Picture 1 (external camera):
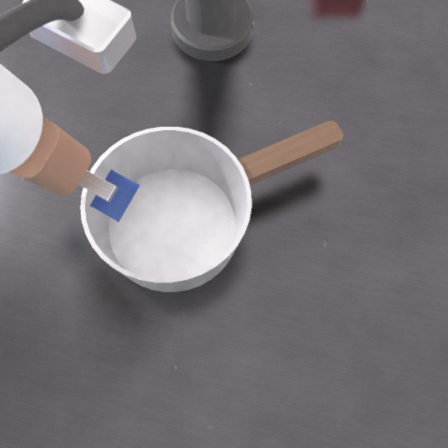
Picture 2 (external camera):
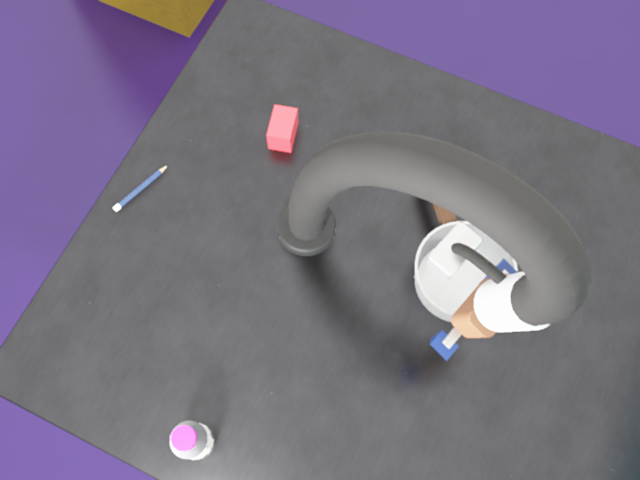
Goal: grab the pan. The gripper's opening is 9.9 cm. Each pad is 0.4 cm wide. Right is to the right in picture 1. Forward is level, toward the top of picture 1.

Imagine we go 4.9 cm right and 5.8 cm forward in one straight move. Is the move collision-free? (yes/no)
yes
